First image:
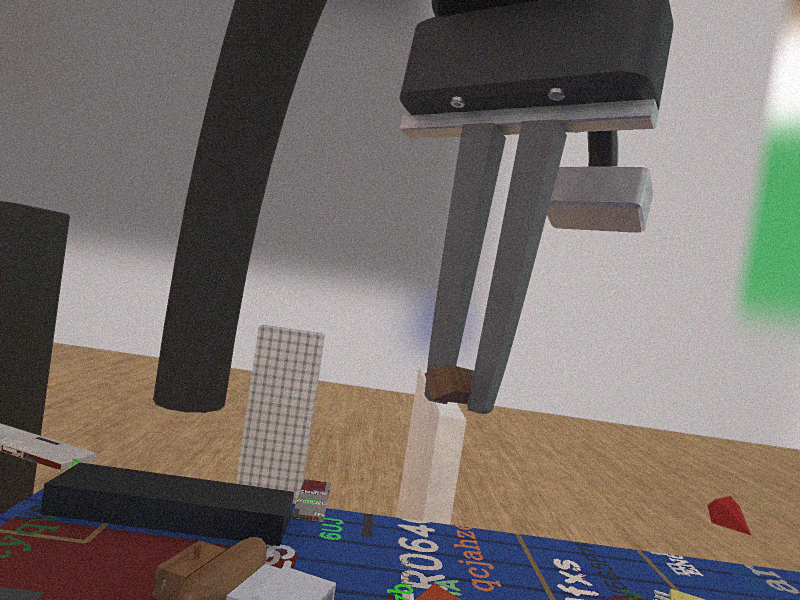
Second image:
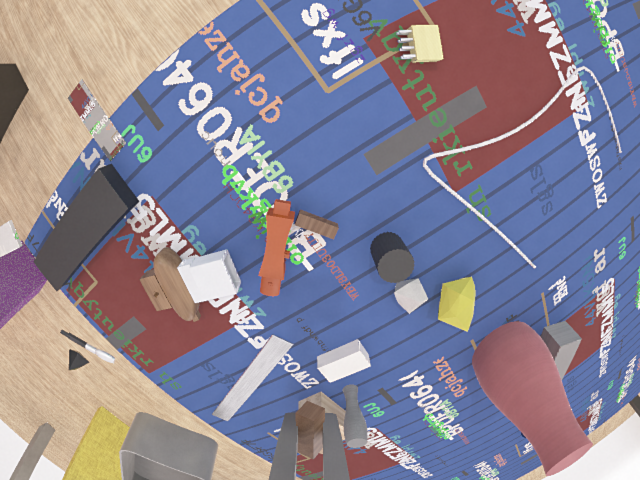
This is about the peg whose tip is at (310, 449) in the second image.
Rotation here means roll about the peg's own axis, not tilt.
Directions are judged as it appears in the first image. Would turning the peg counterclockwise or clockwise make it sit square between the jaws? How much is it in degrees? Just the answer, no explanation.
Clockwise, 31.1 degrees
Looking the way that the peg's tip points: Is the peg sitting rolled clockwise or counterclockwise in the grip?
Clockwise
